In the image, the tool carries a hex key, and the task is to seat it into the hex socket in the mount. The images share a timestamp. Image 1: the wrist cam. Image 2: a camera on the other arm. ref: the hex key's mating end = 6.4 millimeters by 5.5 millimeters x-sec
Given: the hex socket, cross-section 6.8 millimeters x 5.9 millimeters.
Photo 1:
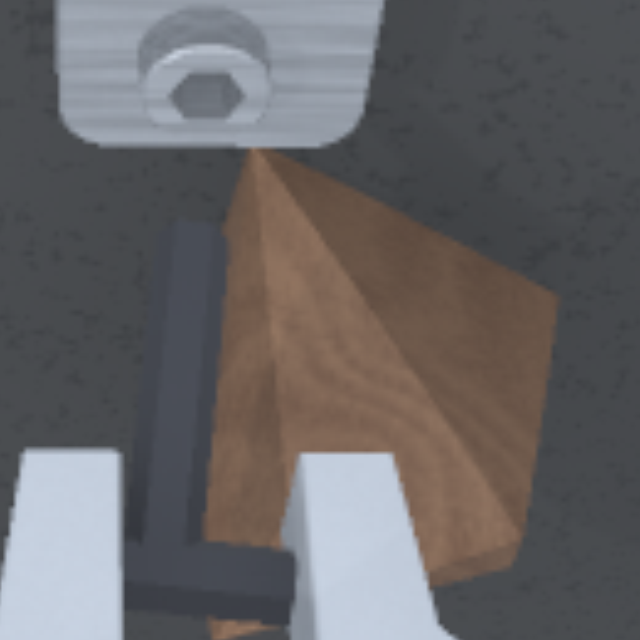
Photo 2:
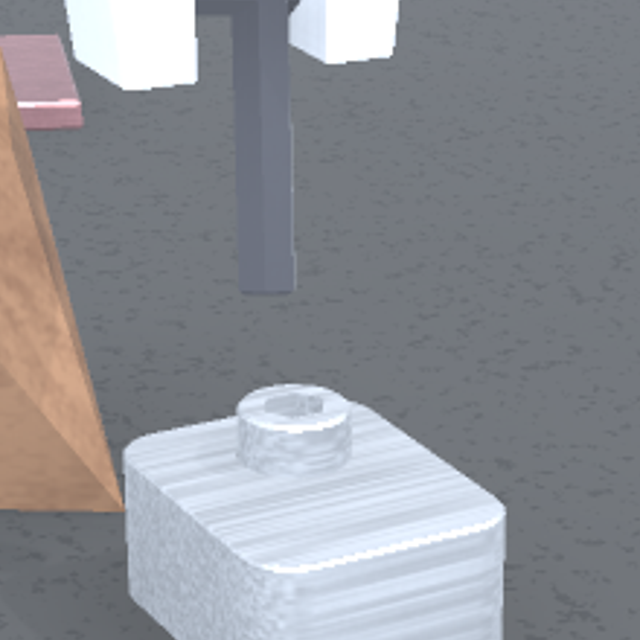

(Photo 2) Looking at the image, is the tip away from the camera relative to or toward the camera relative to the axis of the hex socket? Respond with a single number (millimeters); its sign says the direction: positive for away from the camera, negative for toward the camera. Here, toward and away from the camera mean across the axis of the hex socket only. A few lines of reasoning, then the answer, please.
Photo 2: tip at [267, 293], hex socket at [294, 404]
Photo 1: tip at [193, 233], hex socket at [207, 96]
Let g be the gap along the axis, d the offset away from photo 2's camera, and s the offset to the right in photo 2
s ≈ -2.6 mm
In photo 2 it looks 11.3 mm out along the axis: 0.92 g + 0.39 d = 11.3
In photo 1 it looks -2.2 mm across the axis (right is positive): -0.57 d - 0.82 s = -2.2
Solving: g = 9.1 mm, d = 7.6 mm
=> 7.6

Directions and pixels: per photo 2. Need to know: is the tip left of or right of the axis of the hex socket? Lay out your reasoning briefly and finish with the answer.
Tip at [267, 293], hex socket at [294, 404]
Gap along the axis ≈ 9.1 mm
Pushed straight in, it lands at [268, 376]
Its miss has a component of 25.3 px left
Scale that way ≈ 9.84 px/mm
Offset = 25.3 / 9.84 = 2.6 mm
=> left

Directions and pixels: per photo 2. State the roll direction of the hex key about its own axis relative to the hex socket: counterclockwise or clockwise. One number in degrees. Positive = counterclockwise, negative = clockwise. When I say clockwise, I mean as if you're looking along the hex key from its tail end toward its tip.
-1

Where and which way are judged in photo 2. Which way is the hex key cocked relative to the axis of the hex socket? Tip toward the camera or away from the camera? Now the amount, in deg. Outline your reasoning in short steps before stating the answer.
If it were straight, the hex key would be seen about 69° from end-on
It's seen about 85° from end-on
Its tail end leans 85 - 69 = 16° away from the camera, so its tip points toward the camera
=> toward, 16 degrees

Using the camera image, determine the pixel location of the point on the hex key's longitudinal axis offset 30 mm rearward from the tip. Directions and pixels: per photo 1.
[160, 567]

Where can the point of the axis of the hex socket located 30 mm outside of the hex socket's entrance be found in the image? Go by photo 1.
[229, 373]

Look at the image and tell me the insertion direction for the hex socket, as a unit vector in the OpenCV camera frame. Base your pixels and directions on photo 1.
[0.00, -0.88, 0.47]

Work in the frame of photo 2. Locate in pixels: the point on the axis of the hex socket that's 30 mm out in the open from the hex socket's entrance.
[291, 114]

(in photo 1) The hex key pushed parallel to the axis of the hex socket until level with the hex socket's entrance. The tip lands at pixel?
[188, 160]
